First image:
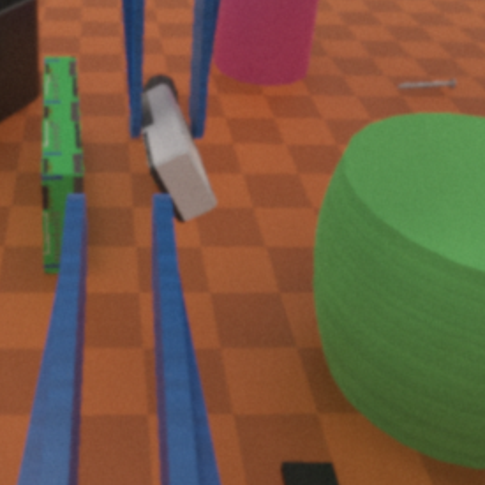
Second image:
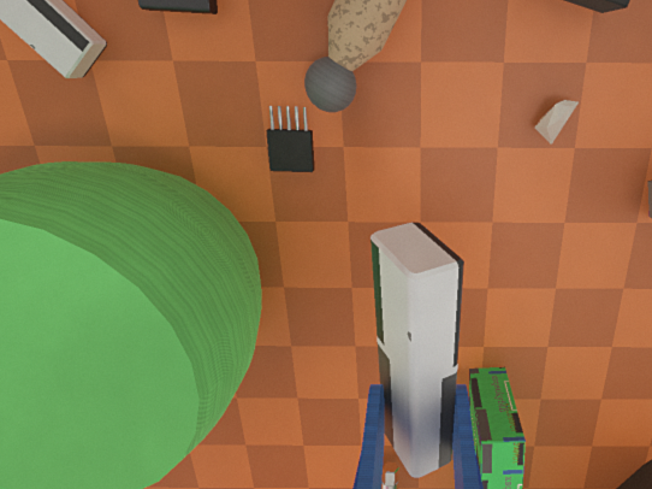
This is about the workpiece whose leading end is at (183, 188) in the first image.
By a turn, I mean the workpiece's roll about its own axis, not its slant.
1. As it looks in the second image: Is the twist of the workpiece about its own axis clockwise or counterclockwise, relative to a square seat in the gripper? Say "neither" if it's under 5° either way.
counterclockwise

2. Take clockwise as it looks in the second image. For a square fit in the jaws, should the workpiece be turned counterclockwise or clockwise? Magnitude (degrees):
clockwise, 29°

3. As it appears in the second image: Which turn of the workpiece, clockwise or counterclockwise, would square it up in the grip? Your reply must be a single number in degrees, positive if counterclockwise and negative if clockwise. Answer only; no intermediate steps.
-29

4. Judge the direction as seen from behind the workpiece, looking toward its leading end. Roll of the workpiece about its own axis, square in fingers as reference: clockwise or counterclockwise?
clockwise
